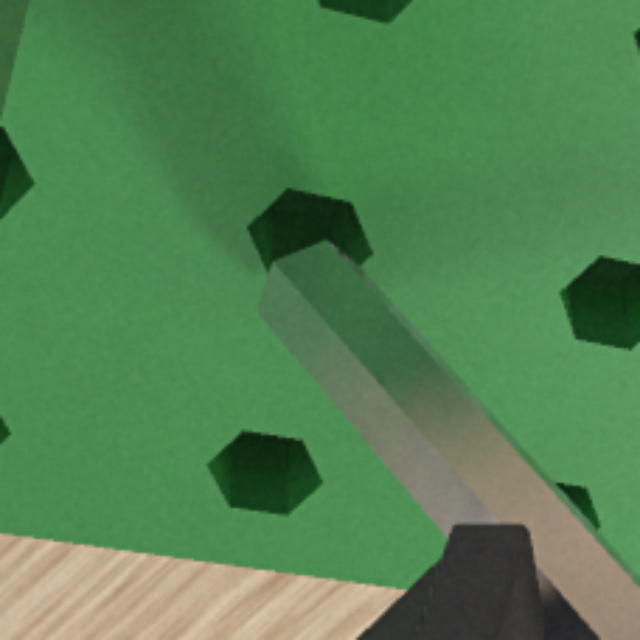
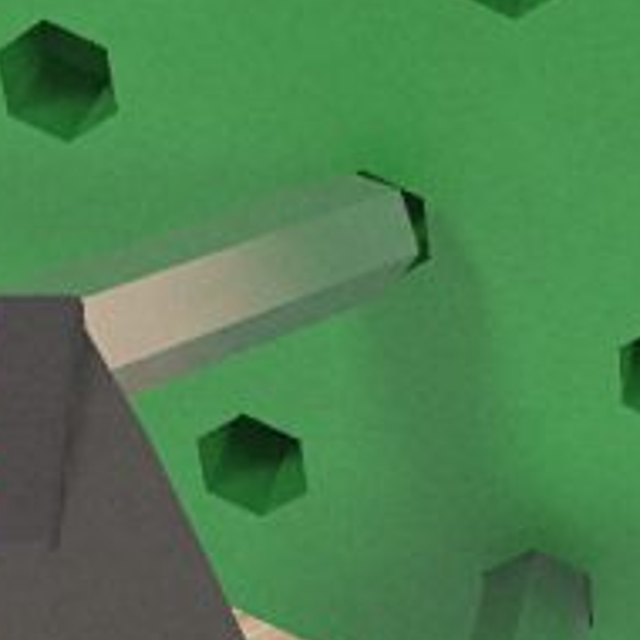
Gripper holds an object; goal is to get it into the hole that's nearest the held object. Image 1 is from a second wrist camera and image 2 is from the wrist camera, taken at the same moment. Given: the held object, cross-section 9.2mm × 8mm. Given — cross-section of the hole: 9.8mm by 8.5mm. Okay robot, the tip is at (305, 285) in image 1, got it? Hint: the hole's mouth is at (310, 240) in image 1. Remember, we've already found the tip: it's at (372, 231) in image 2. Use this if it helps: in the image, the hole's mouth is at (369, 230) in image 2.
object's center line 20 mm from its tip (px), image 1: (436, 434)
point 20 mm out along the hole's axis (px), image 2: (314, 371)
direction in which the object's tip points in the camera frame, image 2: [0.63, -0.30, 0.71]
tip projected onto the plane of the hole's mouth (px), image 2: (381, 208)
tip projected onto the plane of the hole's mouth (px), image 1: (306, 261)

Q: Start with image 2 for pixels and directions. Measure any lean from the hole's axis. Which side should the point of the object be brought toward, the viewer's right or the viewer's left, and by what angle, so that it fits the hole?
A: The viewer's left, 29°

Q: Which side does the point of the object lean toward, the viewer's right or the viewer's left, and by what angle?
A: The viewer's right, 29°

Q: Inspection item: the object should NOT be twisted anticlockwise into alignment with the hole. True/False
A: True

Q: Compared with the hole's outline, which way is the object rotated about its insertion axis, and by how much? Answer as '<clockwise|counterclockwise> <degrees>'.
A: counterclockwise 21

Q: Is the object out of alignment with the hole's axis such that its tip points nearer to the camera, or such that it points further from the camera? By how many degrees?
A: further, 2°

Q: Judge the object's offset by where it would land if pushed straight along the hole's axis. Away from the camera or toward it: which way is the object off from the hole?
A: toward

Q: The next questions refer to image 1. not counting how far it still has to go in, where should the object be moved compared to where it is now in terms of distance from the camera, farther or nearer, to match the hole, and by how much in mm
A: nearer, 2.0 mm
